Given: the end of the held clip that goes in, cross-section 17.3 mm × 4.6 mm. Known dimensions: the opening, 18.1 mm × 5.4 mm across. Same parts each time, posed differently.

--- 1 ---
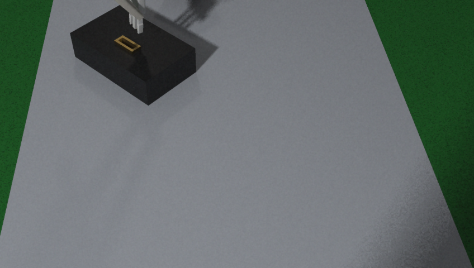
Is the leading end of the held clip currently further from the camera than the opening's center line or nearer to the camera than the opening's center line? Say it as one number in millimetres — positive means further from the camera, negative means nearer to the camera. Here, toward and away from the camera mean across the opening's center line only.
4.8
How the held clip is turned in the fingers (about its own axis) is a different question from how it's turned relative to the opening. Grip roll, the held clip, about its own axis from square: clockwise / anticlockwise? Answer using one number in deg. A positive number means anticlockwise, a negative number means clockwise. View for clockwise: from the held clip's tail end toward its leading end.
14
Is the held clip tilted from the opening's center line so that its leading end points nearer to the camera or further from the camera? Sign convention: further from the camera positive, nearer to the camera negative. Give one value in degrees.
3
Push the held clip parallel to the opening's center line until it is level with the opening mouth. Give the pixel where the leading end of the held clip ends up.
(137, 38)
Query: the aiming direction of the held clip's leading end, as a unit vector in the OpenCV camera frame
[-0.10, 0.66, 0.74]
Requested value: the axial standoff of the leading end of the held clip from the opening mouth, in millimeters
11.5 mm

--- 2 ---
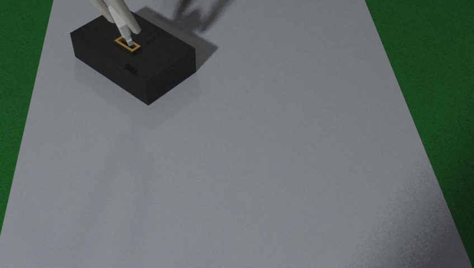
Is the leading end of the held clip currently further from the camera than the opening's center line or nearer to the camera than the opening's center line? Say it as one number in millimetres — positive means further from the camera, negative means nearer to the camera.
-9.6
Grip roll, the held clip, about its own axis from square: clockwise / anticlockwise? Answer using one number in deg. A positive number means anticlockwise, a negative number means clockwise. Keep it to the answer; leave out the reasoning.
-28
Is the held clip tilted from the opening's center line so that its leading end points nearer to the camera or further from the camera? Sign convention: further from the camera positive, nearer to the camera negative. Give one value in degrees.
24
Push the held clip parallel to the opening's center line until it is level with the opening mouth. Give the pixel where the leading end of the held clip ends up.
(129, 50)
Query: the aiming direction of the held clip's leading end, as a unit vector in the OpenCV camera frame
[0.04, 0.32, 0.95]
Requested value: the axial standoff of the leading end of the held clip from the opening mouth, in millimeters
12.9 mm

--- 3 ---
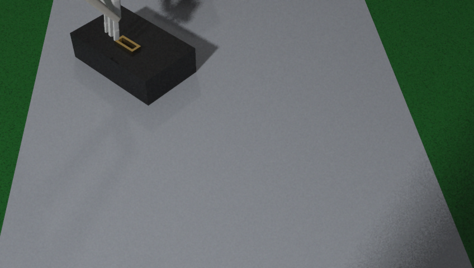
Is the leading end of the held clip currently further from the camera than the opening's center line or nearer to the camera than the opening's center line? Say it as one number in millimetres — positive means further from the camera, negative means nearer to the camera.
-3.1
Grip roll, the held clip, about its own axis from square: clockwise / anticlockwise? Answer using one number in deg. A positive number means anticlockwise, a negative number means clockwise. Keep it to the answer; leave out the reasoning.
11
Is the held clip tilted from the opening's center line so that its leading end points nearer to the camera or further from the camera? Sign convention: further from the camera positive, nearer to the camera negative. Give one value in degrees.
-4
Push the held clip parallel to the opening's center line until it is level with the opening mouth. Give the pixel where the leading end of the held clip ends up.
(114, 47)
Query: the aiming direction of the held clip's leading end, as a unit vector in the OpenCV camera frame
[-0.09, 0.75, 0.66]
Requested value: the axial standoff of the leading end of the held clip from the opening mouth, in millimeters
12.2 mm

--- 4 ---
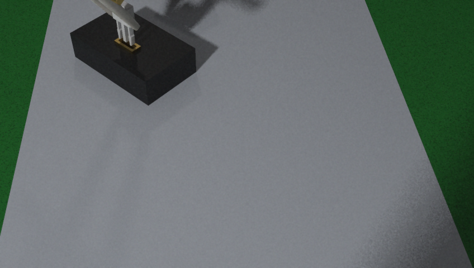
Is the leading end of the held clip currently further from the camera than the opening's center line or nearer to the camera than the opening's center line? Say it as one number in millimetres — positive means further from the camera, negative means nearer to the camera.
0.0
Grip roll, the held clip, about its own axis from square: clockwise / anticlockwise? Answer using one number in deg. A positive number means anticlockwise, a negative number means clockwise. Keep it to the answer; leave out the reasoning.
0
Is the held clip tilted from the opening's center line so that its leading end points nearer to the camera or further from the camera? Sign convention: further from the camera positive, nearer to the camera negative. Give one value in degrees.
0
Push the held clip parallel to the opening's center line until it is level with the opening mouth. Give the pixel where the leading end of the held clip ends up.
(127, 43)
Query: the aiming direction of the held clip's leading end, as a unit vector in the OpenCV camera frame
[-0.01, 0.69, 0.72]
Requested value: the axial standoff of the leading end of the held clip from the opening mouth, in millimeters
2.7 mm

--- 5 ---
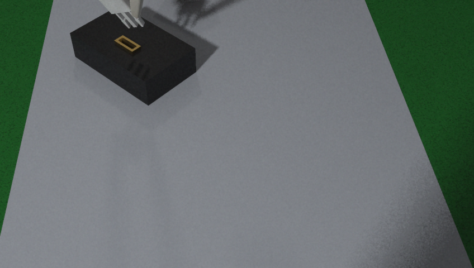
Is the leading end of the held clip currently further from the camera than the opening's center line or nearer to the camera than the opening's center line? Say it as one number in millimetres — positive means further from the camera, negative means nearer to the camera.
-1.9
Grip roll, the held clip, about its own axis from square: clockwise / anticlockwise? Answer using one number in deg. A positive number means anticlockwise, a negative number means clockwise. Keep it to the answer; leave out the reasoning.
16
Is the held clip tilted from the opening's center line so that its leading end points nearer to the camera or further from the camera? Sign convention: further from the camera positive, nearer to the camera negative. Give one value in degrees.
5
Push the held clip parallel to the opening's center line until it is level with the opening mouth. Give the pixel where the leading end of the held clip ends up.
(138, 43)
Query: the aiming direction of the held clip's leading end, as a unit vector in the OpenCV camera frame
[0.43, 0.49, 0.75]
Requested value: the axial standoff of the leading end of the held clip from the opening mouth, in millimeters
18.7 mm

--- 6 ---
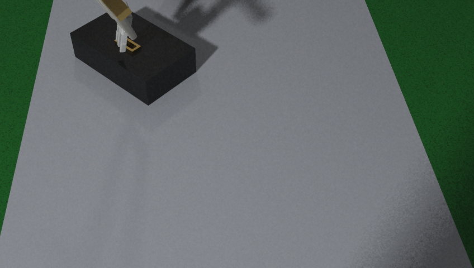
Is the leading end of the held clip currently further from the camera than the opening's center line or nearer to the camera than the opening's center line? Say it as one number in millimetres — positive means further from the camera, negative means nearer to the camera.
-12.3
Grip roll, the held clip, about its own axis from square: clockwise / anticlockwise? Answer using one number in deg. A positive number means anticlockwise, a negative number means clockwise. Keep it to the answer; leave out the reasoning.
-18
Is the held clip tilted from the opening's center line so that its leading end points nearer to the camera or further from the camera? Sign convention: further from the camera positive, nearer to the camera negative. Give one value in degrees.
4
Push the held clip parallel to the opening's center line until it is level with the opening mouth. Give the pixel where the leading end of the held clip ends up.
(121, 53)
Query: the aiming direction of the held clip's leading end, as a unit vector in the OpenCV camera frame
[-0.23, 0.65, 0.72]
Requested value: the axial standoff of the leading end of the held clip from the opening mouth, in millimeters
7.9 mm

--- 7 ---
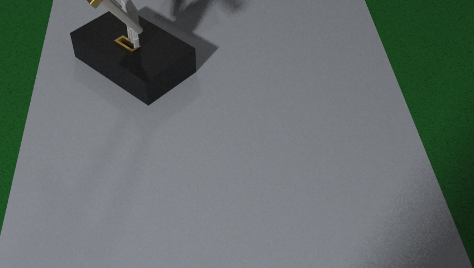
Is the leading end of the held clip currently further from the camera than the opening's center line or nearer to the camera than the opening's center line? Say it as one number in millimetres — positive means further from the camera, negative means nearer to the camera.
0.3
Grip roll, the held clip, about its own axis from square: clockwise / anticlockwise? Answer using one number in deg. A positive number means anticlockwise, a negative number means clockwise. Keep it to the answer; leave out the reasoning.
-7
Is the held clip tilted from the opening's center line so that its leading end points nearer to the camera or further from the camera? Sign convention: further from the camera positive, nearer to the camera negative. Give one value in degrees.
0
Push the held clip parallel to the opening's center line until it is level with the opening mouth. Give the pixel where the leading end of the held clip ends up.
(134, 42)
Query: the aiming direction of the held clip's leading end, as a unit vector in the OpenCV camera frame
[-0.01, 0.69, 0.72]
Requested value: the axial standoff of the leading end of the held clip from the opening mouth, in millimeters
0.1 mm

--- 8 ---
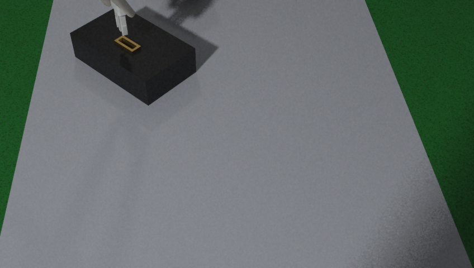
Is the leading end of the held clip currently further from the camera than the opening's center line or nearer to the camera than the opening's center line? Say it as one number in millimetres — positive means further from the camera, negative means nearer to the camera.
1.3
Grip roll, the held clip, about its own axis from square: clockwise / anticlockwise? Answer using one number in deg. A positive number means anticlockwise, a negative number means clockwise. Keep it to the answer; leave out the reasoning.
-25
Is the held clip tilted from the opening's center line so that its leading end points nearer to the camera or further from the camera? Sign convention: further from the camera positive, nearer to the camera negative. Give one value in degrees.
-3
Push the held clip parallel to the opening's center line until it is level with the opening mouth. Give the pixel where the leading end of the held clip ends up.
(124, 42)
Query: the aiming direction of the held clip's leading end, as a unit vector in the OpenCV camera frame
[0.01, 0.73, 0.69]
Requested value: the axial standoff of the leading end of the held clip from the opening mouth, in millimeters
12.9 mm
